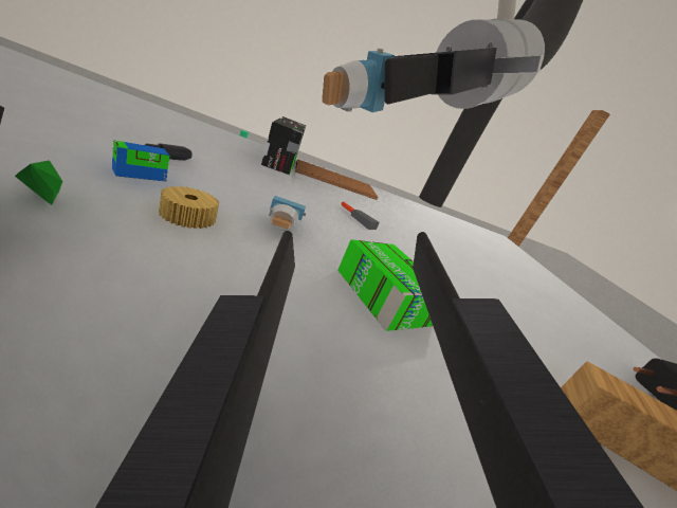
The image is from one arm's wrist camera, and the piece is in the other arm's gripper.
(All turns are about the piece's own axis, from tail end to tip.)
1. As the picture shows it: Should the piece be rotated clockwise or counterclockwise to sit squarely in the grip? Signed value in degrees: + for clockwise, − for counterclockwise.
-15.0
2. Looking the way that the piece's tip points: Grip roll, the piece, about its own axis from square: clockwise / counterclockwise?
counterclockwise
